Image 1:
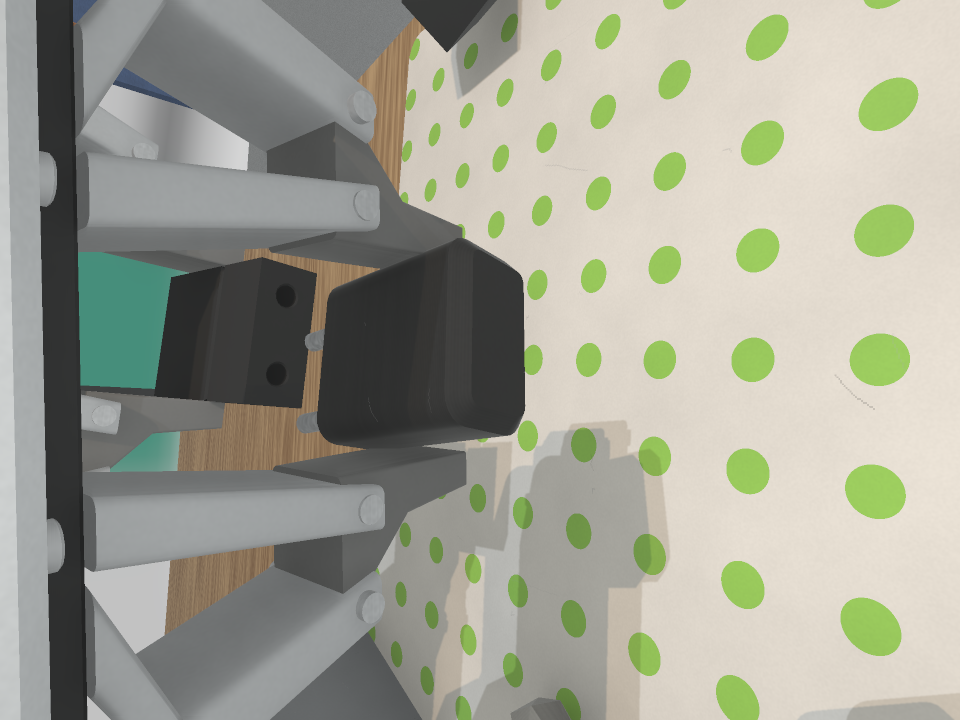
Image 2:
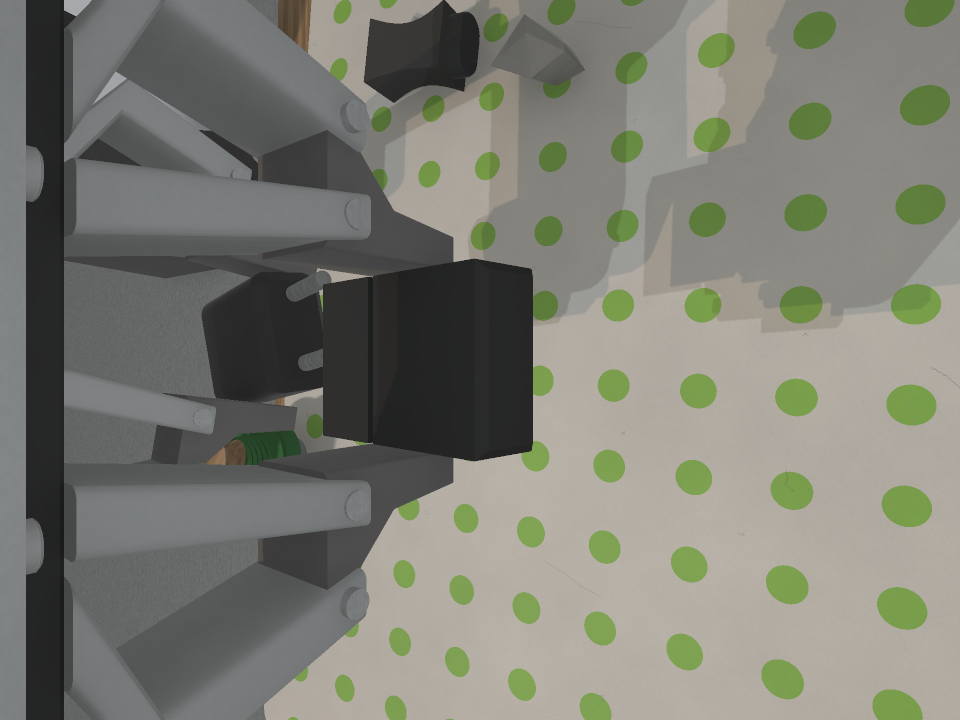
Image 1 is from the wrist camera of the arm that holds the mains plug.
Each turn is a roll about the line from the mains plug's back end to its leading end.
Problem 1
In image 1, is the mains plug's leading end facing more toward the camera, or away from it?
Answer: Away
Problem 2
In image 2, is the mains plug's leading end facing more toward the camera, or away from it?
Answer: Toward
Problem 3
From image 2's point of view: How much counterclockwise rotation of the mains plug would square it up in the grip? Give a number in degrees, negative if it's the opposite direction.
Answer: -14
